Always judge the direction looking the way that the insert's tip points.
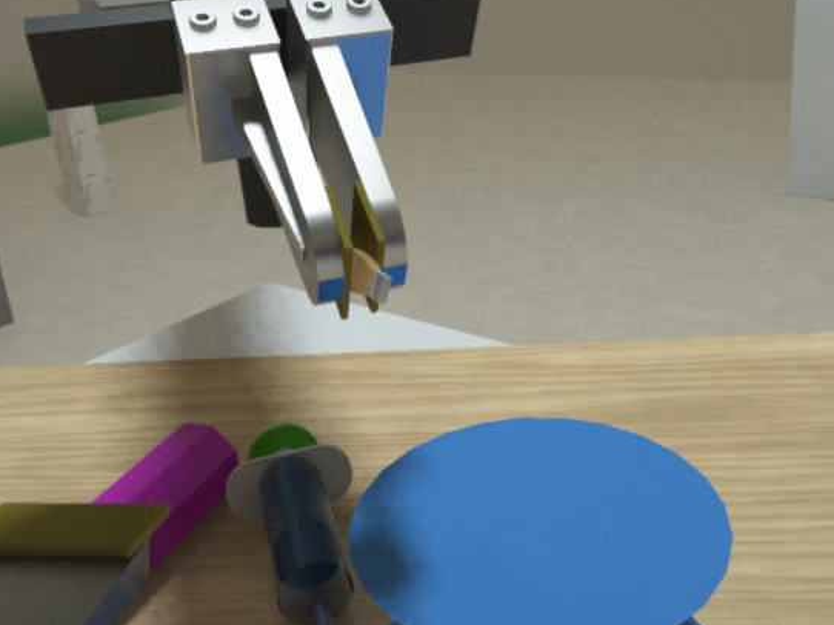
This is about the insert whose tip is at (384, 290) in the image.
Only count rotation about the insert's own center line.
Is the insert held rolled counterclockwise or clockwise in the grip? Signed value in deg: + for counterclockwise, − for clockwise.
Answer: 22
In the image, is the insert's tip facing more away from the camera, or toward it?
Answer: Toward
